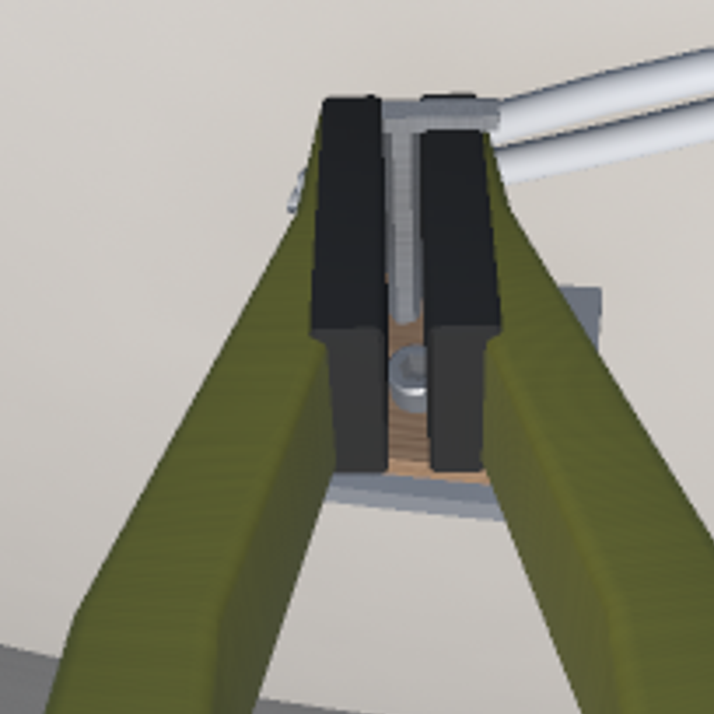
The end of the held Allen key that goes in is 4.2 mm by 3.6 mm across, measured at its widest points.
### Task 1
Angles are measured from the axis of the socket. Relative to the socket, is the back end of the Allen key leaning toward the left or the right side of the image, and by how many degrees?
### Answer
Toward the right side, 6 degrees
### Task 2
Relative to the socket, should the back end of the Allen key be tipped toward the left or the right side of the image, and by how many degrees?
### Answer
Toward the left side, 6 degrees
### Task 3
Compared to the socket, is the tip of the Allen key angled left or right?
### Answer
Left.
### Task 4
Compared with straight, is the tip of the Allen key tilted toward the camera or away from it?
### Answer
The tip is tilted 13° toward the camera.
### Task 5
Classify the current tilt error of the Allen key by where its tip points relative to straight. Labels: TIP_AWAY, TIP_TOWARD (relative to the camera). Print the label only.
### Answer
TIP_TOWARD
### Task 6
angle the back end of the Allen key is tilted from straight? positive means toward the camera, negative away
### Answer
-13°
